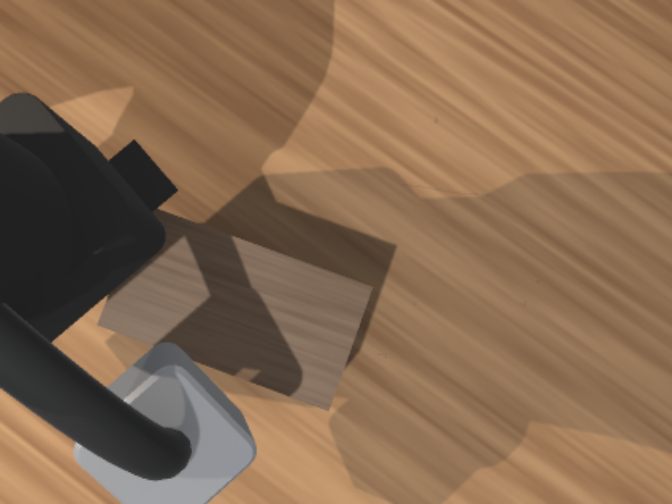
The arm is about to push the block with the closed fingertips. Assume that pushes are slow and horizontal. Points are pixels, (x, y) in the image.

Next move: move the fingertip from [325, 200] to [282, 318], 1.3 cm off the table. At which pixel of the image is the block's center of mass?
[241, 307]

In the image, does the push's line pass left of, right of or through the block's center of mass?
Right of it

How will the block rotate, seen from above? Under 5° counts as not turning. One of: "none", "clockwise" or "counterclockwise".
clockwise
